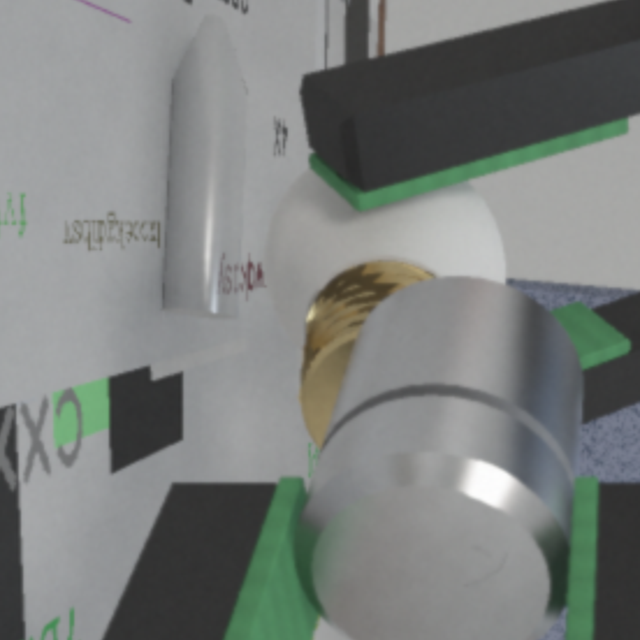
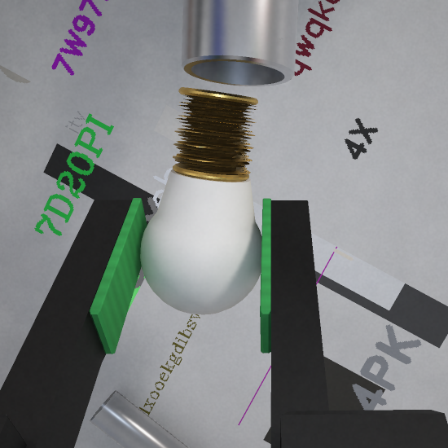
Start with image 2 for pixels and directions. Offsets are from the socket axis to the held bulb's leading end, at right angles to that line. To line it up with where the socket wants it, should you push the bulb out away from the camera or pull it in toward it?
Pull in
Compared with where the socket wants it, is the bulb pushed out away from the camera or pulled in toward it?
Pushed out
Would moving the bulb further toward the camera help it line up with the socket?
Yes
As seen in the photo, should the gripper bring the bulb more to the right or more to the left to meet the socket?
It should bring it more to the right.
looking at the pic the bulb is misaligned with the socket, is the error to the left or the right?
to the left
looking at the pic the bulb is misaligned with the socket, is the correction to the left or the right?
to the right
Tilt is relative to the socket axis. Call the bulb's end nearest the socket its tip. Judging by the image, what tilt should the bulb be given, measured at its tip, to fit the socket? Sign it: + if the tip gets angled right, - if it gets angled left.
-4°
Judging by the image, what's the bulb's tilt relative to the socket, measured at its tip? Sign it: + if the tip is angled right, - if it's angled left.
4°
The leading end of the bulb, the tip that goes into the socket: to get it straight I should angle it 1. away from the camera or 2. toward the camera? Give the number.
1
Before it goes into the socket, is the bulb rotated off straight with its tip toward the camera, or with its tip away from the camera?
It's rotated with its tip toward the camera.
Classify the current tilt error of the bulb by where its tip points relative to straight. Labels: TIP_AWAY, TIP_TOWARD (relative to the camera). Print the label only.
TIP_TOWARD
